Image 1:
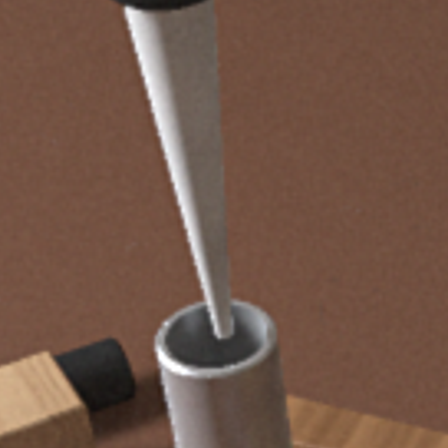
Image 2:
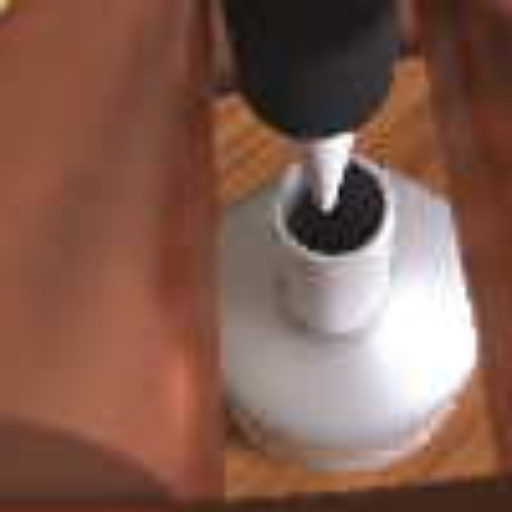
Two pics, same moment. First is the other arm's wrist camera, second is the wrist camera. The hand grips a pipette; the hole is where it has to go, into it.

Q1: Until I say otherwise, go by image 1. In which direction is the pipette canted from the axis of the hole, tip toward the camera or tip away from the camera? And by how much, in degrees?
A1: 0°

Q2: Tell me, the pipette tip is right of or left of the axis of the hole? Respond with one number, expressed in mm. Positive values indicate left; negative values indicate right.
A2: -1.1

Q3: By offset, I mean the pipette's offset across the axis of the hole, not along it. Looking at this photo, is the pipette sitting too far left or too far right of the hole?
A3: It's sitting too far right.
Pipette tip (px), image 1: [224, 334]
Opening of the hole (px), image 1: [216, 335]
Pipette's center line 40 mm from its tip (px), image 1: [179, 62]
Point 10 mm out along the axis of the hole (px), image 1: [205, 274]
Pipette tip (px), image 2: [324, 204]
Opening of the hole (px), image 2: [333, 205]
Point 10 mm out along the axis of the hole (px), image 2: [332, 185]
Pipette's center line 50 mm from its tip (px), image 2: [315, 71]
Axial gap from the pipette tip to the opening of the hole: 0.2 mm
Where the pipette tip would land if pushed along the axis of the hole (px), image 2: [324, 204]
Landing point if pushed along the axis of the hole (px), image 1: [224, 335]
